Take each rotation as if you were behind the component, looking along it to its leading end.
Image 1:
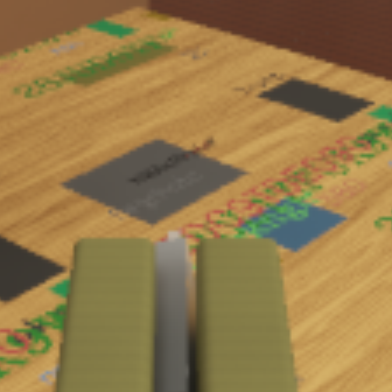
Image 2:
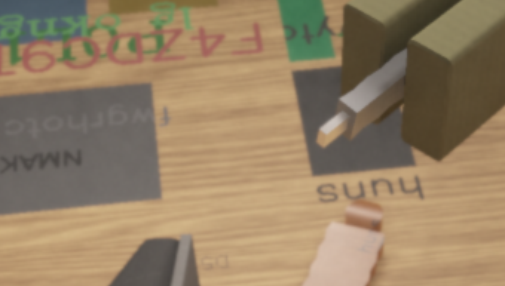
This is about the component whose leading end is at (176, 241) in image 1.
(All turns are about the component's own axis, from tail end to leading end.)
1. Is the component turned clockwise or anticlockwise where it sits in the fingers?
anticlockwise
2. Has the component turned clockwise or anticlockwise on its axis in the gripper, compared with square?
anticlockwise
